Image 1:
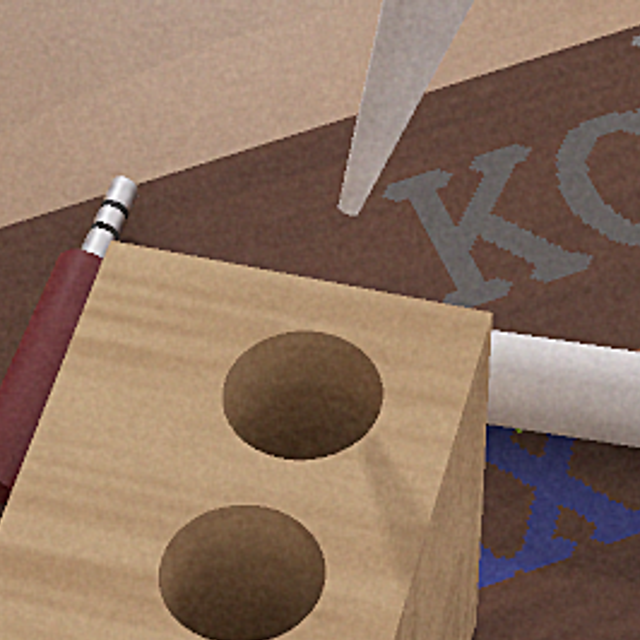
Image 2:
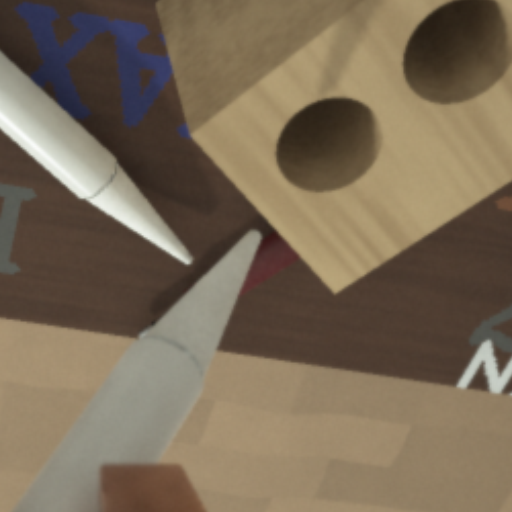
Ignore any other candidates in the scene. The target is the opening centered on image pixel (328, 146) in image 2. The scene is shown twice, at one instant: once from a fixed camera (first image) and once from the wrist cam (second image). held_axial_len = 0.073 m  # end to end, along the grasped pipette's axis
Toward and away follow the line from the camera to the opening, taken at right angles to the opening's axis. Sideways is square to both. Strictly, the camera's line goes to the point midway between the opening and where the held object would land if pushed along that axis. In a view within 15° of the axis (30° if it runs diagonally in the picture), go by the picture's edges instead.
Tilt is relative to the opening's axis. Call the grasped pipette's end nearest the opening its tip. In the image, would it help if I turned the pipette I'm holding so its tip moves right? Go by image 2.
No
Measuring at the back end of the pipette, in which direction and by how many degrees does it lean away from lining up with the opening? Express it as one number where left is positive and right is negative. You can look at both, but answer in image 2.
+32°
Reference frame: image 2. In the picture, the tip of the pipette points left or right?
right
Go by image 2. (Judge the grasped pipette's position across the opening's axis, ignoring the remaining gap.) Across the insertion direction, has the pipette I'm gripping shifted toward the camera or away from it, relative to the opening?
It has shifted away from the camera.
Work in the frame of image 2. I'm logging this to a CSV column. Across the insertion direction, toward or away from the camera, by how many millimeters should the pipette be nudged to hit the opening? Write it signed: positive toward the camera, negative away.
3.0
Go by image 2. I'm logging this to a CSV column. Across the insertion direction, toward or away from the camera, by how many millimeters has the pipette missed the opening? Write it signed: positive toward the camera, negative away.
-3.0
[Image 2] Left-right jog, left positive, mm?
-13.4 mm
